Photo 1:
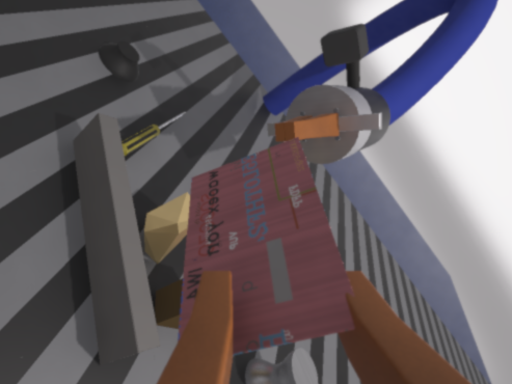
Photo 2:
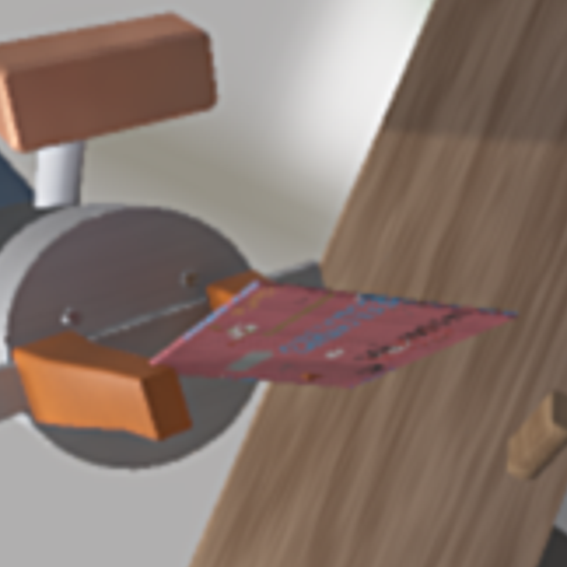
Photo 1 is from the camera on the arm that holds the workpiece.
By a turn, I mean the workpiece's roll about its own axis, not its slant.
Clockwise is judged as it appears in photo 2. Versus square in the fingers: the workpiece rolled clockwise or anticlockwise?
Clockwise

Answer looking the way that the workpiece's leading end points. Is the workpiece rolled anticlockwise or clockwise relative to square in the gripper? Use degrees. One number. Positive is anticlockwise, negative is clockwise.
25

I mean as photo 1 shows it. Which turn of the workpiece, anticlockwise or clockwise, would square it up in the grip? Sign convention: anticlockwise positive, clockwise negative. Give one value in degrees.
-25

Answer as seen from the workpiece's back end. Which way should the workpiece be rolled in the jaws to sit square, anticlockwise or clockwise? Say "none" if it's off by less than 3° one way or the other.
Clockwise

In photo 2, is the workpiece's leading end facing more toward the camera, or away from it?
Toward
